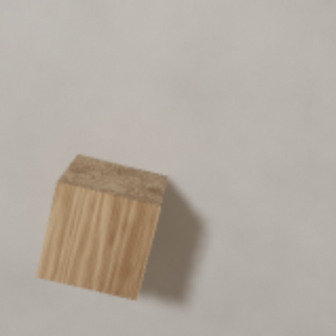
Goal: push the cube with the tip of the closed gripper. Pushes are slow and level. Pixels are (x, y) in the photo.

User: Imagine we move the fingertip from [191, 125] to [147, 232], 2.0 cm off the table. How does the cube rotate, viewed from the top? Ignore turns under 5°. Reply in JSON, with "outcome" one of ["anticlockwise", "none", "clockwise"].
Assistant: {"outcome": "clockwise"}

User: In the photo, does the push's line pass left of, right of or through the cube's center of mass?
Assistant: Right of it

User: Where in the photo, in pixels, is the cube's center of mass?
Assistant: [106, 223]

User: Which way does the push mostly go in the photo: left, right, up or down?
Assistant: down
